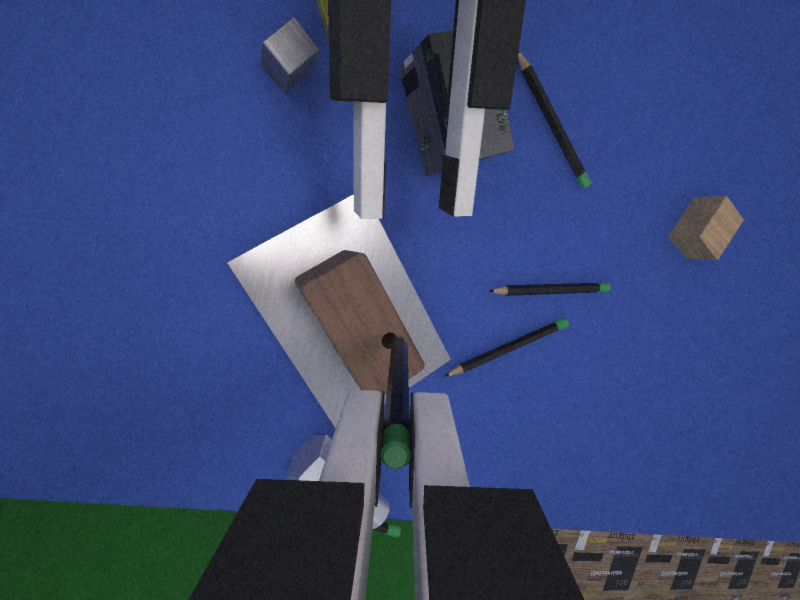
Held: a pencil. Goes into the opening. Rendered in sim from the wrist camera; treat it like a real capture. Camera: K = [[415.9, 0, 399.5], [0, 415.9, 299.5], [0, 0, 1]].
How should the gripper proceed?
Swing the pencil's tail end 20 deg right and 2 deg up in the image, pivoting on its leading end. Move the pencil 1.2 mm left and 6.5 mm down in the image. Then guide it straight in.

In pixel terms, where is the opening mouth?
(389, 340)

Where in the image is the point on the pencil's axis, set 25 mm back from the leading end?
(399, 349)

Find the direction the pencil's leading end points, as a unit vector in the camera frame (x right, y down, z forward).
[0.01, -0.20, 0.98]

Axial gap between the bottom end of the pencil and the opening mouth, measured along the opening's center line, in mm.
15.8 mm

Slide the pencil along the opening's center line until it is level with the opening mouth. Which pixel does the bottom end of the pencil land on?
(391, 330)
